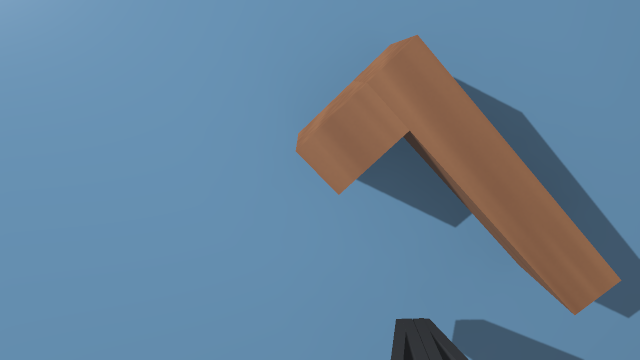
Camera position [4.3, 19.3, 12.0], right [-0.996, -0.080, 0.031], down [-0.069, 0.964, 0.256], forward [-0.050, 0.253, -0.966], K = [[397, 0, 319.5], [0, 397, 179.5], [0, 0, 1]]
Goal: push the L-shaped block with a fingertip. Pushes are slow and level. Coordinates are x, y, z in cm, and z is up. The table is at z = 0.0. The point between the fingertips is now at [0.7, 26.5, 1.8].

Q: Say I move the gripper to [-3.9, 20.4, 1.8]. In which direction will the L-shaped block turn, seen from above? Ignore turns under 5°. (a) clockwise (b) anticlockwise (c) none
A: b

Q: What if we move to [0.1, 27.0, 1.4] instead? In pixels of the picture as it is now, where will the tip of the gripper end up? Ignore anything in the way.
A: [424, 341]

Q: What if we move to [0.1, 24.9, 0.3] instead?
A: [426, 262]

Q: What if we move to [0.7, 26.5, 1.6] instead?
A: [409, 330]
